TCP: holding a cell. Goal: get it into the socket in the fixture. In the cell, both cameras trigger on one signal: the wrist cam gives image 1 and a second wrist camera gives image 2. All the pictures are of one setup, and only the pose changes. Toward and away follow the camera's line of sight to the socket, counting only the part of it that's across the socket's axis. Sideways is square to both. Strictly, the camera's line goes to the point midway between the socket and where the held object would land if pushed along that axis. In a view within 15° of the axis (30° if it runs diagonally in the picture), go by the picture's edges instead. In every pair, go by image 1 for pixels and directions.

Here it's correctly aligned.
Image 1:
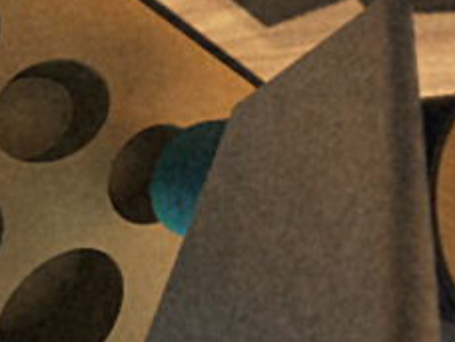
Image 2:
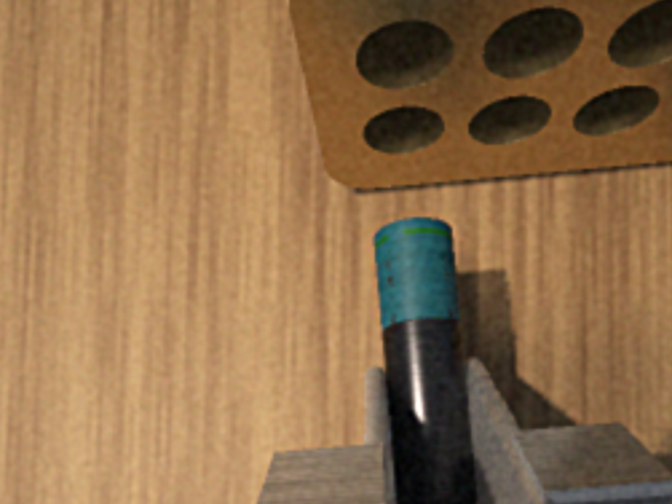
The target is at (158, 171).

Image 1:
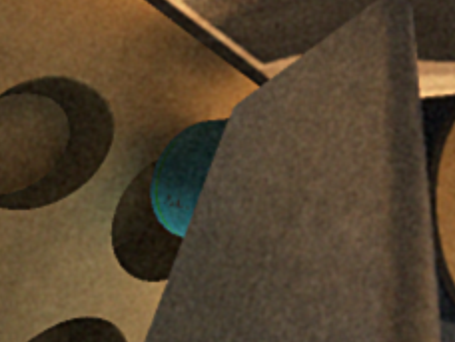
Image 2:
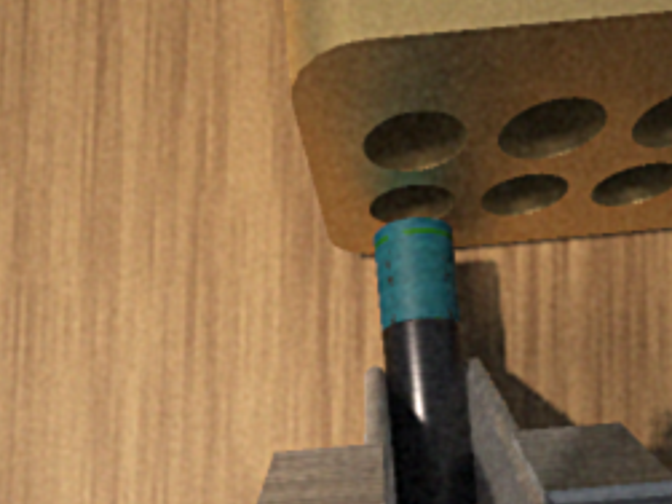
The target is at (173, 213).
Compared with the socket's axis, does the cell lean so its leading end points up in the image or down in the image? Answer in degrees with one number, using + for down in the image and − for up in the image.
0

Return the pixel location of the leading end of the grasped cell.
(204, 175)

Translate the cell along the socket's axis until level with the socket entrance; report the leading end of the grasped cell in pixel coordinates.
(197, 175)

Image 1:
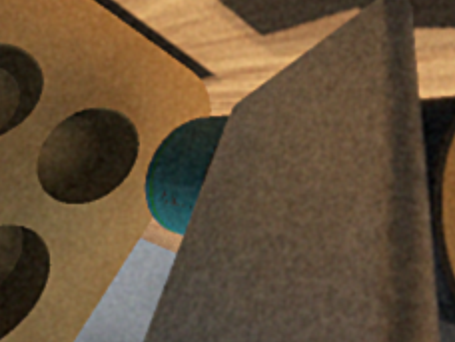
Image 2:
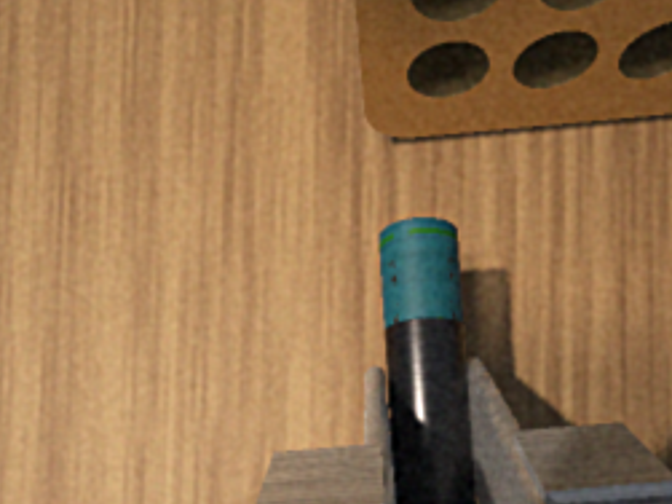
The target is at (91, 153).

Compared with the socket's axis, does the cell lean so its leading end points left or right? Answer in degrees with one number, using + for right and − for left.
-1

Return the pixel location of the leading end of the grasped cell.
(199, 172)

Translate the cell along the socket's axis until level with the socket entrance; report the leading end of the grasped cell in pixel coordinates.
(136, 167)

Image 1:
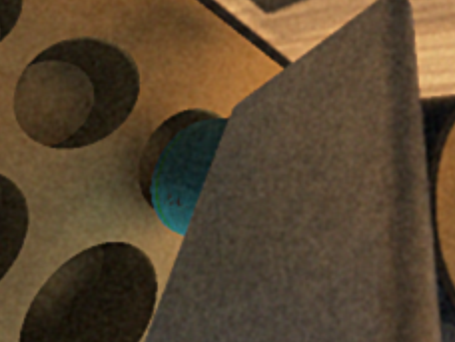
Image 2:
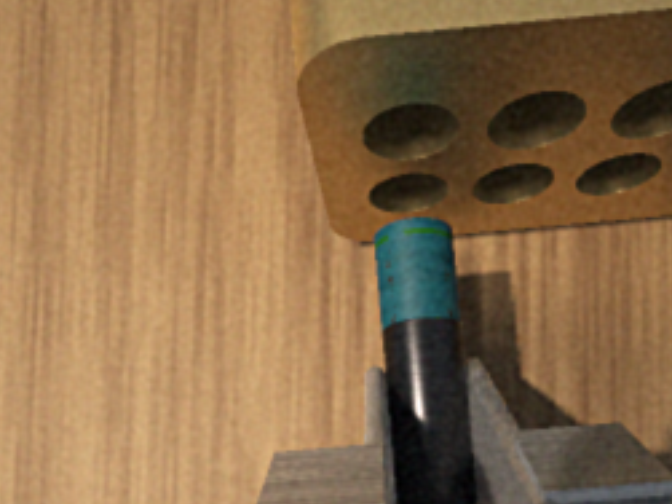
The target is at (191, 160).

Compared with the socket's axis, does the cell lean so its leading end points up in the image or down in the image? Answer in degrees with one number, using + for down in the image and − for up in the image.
0

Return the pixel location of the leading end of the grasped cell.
(205, 174)

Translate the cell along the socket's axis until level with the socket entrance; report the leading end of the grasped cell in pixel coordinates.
(183, 172)
